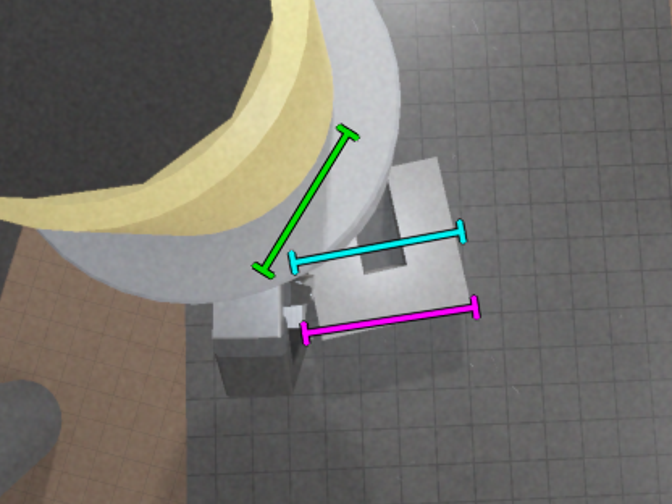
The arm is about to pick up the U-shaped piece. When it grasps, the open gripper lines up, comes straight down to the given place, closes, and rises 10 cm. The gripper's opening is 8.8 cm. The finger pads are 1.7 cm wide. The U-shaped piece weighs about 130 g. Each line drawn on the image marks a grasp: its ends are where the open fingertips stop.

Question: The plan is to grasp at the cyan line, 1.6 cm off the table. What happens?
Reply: It's held firmly, and lifts cleanly.
